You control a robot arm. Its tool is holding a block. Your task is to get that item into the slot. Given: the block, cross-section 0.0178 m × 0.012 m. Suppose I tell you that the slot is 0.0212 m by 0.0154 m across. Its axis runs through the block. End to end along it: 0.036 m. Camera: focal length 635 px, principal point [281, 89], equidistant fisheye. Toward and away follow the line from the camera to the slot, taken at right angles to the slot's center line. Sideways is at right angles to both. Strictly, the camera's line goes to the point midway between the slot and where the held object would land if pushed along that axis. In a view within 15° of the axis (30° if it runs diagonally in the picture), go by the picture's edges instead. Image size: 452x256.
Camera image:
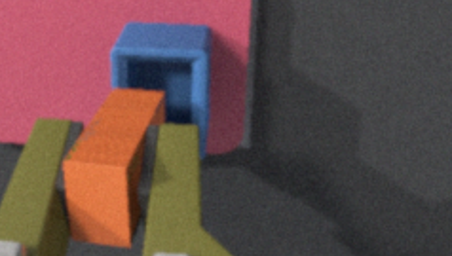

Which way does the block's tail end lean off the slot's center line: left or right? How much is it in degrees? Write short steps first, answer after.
Tip at [139, 124]
30 mm back along its center line: [105, 190]
If it were straight, that would be at [117, 195]
The difference has a component of 13.6 px left
At about 5.12 px/mm, that's 13.6 / 5.12 = 2.7 mm
Its tail end leans asin(2.7 / 30) = 5° that way, so its tip points right
Final answer: 5° left

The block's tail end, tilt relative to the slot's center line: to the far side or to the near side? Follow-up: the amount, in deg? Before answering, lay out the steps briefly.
Tip at [139, 124]
30 mm back along its center line: [105, 190]
If it were straight, that would be at [117, 195]
The difference has a component of 0.4 px to the near side
At about 4.17 px/mm, that's 0.4 / 4.17 = 0.1 mm
Its tail end leans asin(0.1 / 30) = 0° that way
Final answer: 0°

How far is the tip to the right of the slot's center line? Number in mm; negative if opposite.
-3.1

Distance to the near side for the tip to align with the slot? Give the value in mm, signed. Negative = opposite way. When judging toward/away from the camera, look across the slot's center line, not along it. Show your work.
Tip at [139, 124], slot at [158, 106]
Gap along the axis ≈ 2.2 mm
Pushed straight in, it lands at [141, 120]
Its miss has a component of 19.1 px to the far side
Scale that way ≈ 3.74 px/mm
Offset = 19.1 / 3.74 = 5.1 mm
Final answer: +5.1
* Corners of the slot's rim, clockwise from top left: [125, 63], [192, 65], [191, 146], [128, 143]
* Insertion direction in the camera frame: [-0.05, -0.41, 0.91]
